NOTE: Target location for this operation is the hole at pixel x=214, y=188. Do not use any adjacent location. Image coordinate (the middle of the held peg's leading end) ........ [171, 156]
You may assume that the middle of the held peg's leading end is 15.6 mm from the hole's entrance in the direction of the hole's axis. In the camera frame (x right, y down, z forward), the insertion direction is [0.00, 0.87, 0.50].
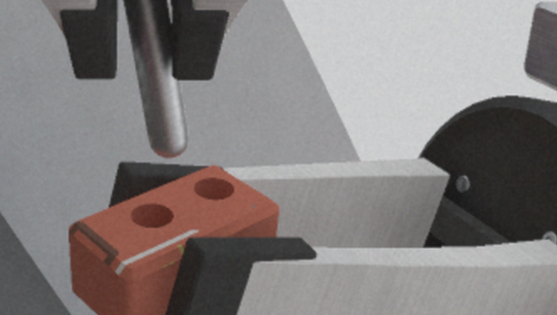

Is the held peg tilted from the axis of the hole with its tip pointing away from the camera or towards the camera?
Towards
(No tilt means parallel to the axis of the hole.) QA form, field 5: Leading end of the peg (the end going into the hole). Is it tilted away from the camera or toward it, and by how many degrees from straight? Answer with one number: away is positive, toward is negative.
-6°
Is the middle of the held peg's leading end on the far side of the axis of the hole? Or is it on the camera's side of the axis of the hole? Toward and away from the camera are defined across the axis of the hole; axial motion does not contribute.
Camera's side
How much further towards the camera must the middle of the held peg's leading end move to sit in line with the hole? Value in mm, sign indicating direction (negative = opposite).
-14.5
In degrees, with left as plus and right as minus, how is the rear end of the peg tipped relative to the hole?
+10°
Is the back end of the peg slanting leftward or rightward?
It slants leftward.
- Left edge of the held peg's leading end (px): [162, 157]
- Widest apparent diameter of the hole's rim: 41 px
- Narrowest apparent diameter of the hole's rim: 22 px
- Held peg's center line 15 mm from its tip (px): [158, 74]
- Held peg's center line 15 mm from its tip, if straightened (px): [173, 77]
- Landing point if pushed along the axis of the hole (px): [170, 229]
